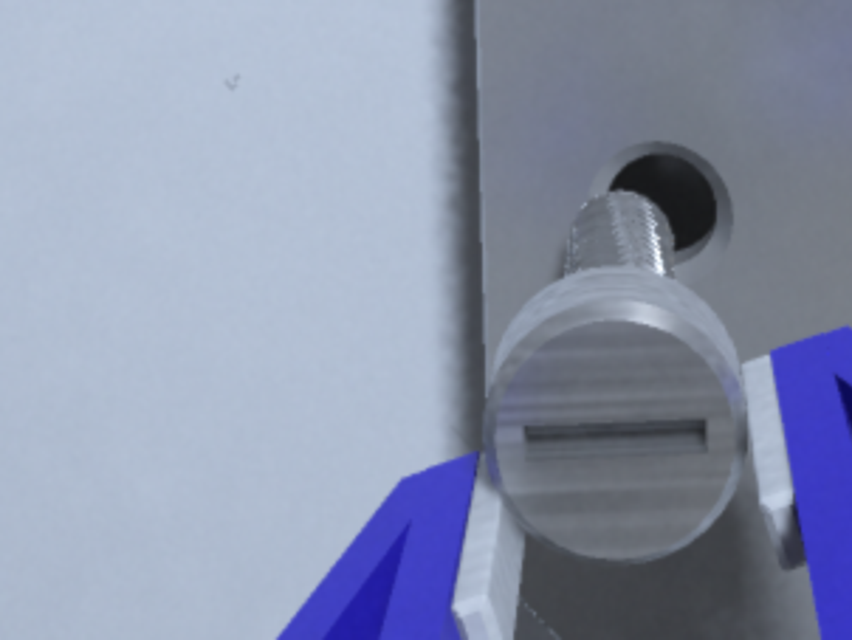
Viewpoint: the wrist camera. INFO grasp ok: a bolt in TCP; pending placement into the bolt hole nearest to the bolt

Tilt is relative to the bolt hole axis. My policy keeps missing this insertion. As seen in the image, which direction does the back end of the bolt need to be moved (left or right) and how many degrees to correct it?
Left, 6 degrees

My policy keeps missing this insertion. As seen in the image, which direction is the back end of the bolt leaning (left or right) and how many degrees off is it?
Right, 6 degrees

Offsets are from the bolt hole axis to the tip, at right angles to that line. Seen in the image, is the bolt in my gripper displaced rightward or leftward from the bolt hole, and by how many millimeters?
Leftward, 2.2 mm

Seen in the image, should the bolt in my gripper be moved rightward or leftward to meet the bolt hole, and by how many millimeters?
Rightward, 2.2 mm

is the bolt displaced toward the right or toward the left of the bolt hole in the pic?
toward the left

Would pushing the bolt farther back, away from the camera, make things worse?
Yes

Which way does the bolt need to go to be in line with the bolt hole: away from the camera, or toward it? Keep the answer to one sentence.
It needs to go toward the camera.
